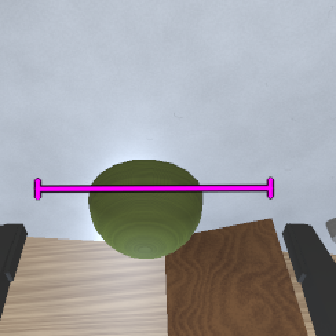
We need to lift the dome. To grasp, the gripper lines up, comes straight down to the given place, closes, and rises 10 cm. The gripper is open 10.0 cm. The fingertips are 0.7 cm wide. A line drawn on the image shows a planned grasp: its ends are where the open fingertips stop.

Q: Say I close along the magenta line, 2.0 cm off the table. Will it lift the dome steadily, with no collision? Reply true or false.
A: false
